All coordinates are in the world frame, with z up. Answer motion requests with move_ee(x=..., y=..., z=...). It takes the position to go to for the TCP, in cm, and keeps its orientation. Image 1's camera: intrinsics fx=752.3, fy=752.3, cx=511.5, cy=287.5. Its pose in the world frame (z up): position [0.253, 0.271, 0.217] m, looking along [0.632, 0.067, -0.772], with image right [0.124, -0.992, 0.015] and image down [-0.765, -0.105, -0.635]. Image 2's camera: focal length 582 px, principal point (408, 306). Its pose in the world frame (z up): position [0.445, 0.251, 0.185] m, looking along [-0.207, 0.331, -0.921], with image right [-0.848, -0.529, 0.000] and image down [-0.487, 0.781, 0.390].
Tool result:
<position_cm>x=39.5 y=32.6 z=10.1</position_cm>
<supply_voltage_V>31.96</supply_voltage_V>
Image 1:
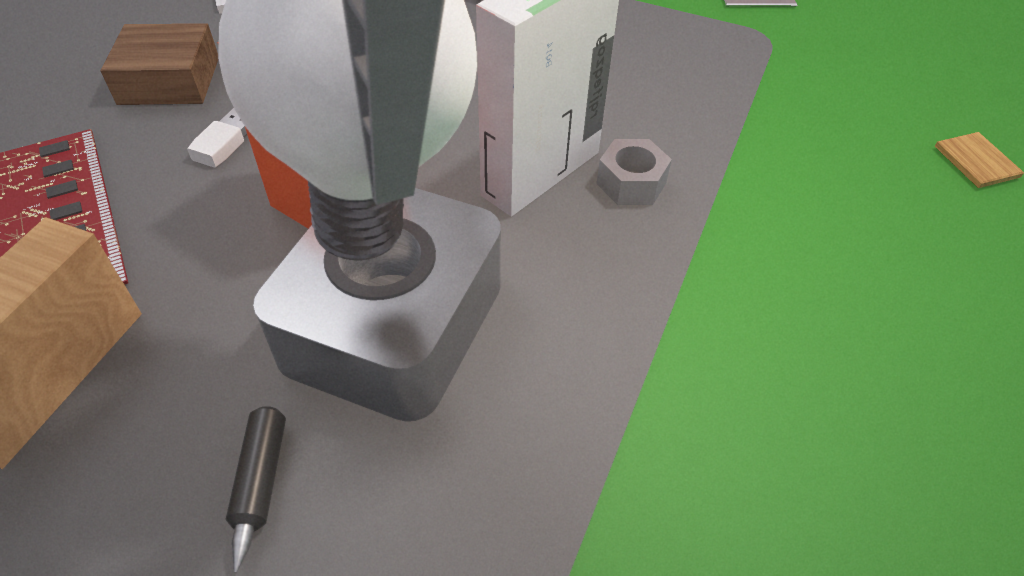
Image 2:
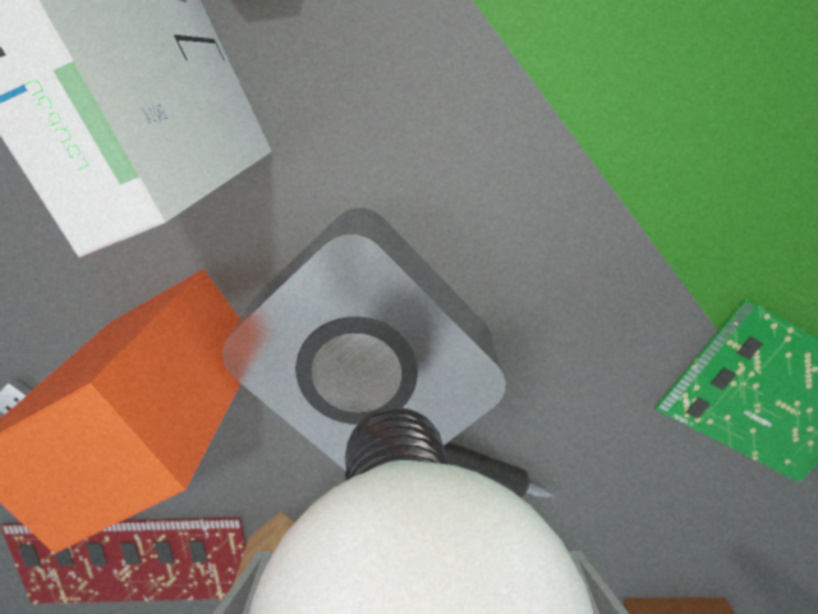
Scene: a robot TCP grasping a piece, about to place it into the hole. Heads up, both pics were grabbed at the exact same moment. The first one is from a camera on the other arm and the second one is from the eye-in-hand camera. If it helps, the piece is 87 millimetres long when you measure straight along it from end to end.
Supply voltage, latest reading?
31.96 V

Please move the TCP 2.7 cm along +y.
move_ee(x=39.5, y=35.3, z=10.1)
